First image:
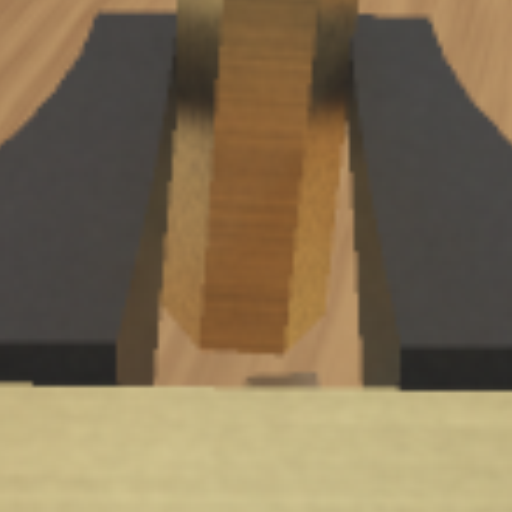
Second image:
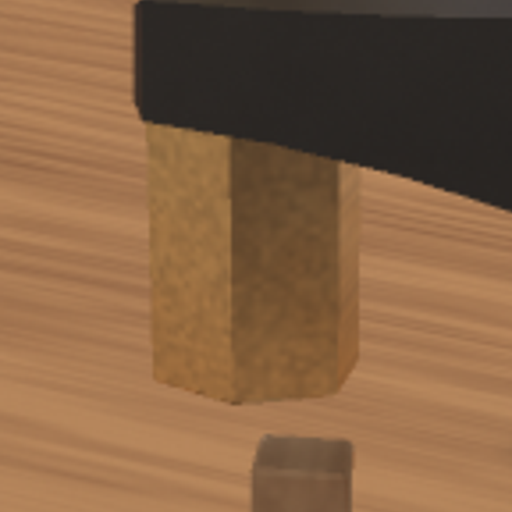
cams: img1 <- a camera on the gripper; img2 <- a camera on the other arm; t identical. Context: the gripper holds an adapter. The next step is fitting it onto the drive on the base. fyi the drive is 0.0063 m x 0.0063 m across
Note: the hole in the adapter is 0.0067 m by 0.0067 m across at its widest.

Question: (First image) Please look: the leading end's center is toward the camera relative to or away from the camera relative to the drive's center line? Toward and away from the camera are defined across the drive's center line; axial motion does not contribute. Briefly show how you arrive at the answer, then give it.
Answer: The first image: leading end at (242, 312), drive at (285, 395)
The second image: leading end at (257, 373), drive at (303, 453)
Let g be the gap along the axis, d the offset away from the first image's camera, and s the offset to the right in the first image
s ≈ -3.7 mm
In the first image it looks 6.6 mm out along the axis: 0.77 g + 0.63 d + 0.01 s = 6.6
In the second image it looks -3.1 mm across the axis (right is positive): -0.98 d + 0.2 s = -3.1
Solving: g = 6.6 mm, d = 2.4 mm
=> away

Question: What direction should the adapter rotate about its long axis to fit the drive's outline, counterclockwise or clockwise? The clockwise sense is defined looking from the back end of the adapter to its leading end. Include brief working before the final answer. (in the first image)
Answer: Across its leading end, its midline runs from (165, 307) to (319, 317)
Matched to the drive, that would run from (165, 312) to (318, 312)
So it's rolled about 7° clockwise
=> counterclockwise

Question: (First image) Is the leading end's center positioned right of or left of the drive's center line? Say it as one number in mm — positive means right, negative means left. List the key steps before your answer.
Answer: Leading end at (242, 312), drive at (285, 395)
Gap along the axis ≈ 6.7 mm
Pushed straight on, it lands at (242, 376)
Its miss has a component of 43.6 px left
Scale that way ≈ 11.84 px/mm
Offset = 43.6 / 11.84 = 3.7 mm
=> -3.7

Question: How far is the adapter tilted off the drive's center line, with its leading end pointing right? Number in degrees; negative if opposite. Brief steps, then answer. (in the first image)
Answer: Leading end at (242, 312)
20 mm back along its center line: (260, 98)
If it were straight, that would be at (244, 102)
The difference has a component of 15.7 px right
At about 12.87 px/mm, that's 15.7 / 12.87 = 1.2 mm
Its back end leans asin(1.2 / 20) = 3° that way, so its leading end points left
=> -3

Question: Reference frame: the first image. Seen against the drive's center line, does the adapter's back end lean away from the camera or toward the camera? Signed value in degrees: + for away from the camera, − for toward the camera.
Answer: +2

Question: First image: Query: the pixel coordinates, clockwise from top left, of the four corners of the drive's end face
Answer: (244, 373), (317, 368), (328, 417), (251, 422)

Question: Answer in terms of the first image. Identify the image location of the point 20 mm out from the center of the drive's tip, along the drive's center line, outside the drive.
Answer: (290, 192)

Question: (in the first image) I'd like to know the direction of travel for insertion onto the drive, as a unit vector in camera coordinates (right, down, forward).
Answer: [-0.01, 0.89, 0.46]

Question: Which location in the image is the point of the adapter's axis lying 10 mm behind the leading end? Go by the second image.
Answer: (256, 218)

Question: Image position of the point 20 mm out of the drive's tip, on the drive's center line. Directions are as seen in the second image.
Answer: (311, 155)

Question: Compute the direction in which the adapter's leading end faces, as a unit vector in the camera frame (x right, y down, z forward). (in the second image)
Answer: [-0.04, 0.89, 0.46]

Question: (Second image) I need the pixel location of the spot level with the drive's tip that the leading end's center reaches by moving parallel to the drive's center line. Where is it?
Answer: (255, 470)
